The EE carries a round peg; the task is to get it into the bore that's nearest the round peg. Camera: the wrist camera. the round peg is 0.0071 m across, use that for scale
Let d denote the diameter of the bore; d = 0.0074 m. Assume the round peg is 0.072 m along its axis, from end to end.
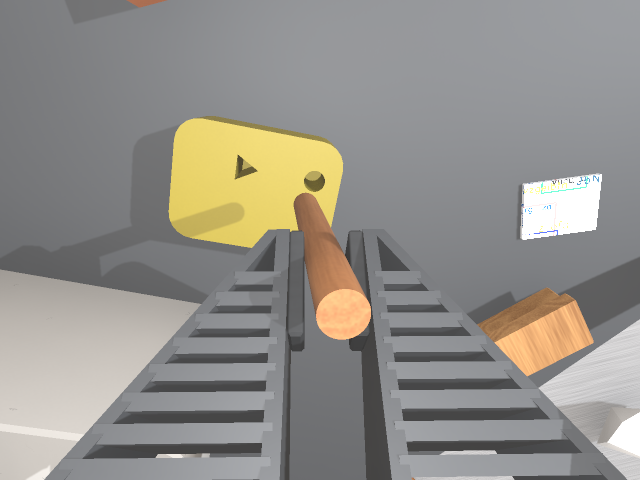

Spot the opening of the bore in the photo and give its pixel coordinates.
(314, 181)
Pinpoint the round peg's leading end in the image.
(305, 204)
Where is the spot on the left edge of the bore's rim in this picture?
(303, 181)
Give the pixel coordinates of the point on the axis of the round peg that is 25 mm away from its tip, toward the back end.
(312, 225)
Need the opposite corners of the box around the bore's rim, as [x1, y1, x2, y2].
[303, 170, 324, 191]
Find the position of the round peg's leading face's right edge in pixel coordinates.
(317, 204)
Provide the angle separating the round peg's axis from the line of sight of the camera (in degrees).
12
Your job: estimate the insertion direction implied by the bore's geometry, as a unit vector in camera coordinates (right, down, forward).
[-0.05, -0.34, 0.94]
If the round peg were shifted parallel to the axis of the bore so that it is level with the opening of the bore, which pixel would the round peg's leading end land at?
(304, 187)
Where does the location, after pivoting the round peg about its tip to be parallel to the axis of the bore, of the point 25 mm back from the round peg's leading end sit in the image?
(307, 230)
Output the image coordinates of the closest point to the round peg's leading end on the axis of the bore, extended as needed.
(317, 197)
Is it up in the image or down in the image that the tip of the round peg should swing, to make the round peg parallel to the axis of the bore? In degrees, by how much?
3° up
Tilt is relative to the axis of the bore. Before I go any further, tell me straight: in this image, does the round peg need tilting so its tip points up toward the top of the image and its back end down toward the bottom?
Yes
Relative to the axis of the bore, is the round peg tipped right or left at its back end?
Right
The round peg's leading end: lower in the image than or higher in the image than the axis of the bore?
Lower
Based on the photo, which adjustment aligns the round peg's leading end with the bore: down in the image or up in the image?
Up
